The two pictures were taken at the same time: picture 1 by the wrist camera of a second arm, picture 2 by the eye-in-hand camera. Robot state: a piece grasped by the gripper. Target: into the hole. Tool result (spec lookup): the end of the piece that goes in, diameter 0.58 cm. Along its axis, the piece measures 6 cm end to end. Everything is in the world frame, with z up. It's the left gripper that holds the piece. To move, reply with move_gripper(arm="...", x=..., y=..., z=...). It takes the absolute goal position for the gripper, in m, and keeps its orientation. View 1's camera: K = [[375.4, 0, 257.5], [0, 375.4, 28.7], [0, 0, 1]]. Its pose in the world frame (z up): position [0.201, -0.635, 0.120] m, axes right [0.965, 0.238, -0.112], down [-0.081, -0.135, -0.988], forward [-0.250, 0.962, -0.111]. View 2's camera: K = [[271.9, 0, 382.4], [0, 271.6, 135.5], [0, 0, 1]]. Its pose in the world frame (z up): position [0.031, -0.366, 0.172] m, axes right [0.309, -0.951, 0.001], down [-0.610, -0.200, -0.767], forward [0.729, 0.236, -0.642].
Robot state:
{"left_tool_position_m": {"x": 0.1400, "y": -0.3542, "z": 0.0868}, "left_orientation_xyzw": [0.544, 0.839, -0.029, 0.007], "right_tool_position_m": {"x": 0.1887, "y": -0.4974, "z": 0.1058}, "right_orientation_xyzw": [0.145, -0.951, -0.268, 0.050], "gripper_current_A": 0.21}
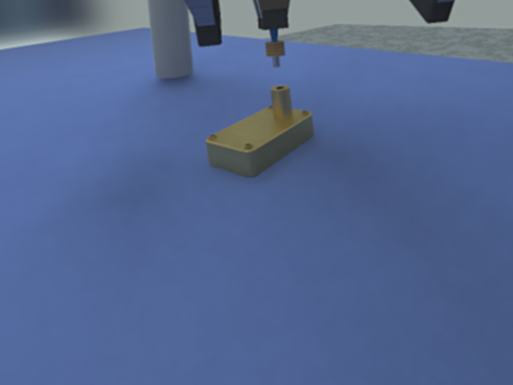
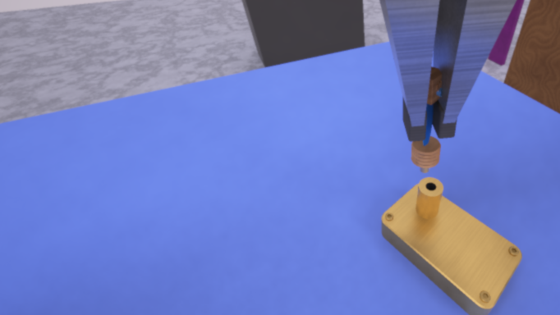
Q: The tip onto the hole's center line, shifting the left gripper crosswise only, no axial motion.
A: move_gripper(arm="left", x=0.1421, y=-0.3594, z=0.0868)
